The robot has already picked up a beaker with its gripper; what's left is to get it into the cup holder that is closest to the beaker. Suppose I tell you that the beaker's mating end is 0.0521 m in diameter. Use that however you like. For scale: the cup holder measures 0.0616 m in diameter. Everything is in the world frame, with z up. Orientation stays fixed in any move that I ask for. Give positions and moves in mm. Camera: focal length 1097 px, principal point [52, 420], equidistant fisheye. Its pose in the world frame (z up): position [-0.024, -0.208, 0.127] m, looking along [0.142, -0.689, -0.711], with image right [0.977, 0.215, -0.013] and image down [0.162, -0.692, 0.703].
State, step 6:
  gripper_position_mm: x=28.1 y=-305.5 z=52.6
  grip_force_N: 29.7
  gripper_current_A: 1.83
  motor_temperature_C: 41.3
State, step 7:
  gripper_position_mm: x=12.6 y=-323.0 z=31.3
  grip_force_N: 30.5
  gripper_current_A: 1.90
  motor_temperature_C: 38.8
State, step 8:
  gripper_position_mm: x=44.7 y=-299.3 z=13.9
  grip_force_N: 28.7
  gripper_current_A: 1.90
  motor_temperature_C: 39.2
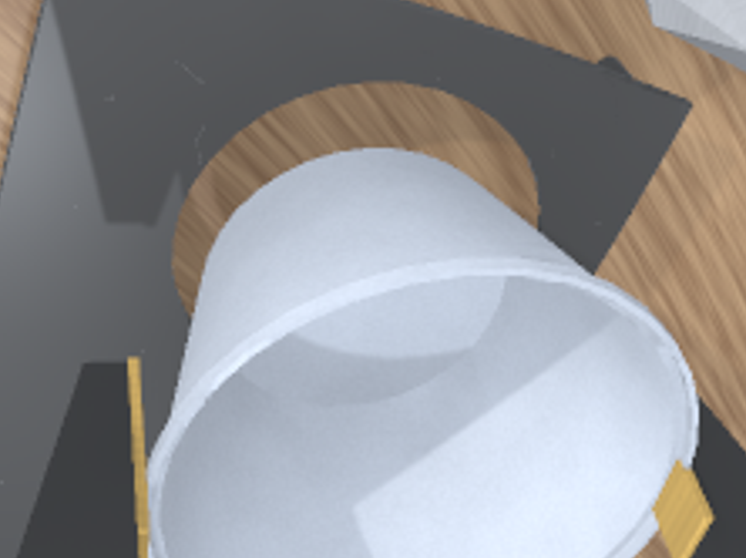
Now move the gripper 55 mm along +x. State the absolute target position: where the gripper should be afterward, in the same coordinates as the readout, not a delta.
x=99.7 y=-299.3 z=13.9

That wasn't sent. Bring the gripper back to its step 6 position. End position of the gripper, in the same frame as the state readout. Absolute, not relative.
x=28.1 y=-305.5 z=52.6

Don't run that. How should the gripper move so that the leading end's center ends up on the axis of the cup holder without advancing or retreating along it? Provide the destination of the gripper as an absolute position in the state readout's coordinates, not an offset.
x=43.5 y=-294.0 z=13.9
